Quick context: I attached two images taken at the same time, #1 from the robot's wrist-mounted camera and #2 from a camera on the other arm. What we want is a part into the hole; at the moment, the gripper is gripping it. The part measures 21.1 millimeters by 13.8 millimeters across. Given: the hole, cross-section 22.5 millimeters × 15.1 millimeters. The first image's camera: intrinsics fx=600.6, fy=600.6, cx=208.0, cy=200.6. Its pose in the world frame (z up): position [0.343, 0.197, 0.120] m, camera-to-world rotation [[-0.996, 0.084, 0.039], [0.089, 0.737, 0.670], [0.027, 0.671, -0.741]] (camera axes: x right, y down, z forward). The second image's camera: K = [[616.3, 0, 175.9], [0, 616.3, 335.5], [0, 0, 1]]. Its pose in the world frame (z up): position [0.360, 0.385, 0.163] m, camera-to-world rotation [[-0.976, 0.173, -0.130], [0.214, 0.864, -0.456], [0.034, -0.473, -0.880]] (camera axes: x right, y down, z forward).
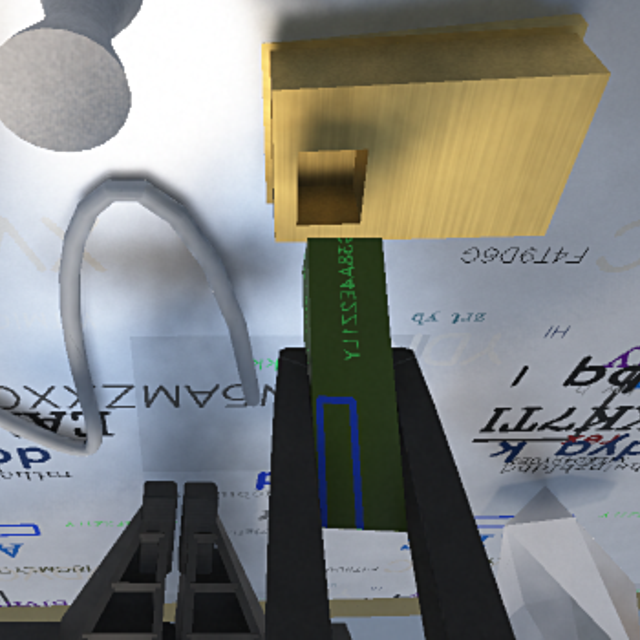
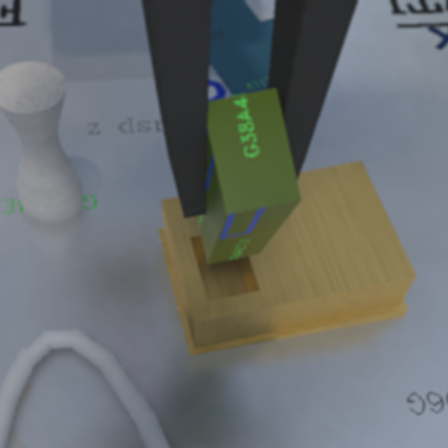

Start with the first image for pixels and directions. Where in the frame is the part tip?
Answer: [338, 255]

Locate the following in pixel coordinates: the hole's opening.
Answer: [330, 189]

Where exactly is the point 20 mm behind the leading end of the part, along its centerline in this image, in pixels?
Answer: [344, 355]

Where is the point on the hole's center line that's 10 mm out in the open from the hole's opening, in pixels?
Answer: [335, 220]

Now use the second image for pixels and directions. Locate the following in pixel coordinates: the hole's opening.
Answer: [224, 263]

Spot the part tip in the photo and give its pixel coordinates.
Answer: [224, 219]

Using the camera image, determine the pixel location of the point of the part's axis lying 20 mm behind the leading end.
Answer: [233, 196]

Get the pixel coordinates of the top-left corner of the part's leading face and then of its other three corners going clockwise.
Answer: [190, 185], [242, 174], [259, 253], [207, 264]

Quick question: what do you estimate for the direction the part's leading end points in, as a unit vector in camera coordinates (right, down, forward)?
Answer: [-0.02, 0.07, 1.00]

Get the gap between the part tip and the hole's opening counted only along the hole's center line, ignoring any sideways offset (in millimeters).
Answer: 20.2

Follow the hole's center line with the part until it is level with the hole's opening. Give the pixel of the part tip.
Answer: [222, 263]

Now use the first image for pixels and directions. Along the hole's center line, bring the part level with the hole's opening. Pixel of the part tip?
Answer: [328, 189]

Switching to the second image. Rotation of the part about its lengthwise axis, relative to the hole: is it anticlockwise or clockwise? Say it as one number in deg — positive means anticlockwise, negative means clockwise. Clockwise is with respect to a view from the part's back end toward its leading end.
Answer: -1

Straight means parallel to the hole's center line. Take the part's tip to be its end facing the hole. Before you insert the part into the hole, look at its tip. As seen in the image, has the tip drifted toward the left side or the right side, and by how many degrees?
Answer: The left side, 5 degrees

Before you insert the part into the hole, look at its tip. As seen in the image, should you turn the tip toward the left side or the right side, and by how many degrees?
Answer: The right side, 5 degrees

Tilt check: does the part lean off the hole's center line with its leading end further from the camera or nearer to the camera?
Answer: Further

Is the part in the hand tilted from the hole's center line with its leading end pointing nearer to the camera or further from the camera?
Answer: Further

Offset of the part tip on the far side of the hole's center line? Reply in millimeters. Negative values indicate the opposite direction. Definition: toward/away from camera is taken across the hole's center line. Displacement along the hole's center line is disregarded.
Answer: -0.1

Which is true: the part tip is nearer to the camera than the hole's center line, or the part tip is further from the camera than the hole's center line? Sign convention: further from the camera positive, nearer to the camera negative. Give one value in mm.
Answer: -0.1
